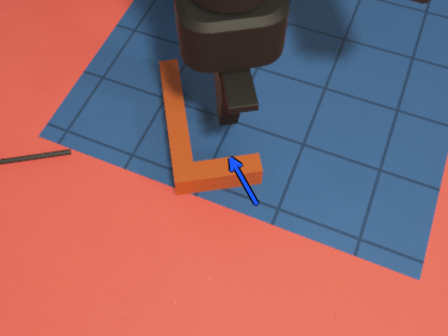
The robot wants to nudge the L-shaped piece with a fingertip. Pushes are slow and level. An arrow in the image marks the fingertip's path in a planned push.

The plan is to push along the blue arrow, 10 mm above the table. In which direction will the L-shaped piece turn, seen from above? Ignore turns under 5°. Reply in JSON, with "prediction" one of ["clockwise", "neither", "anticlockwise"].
{"prediction": "anticlockwise"}

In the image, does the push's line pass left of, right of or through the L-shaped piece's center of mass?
Right of it
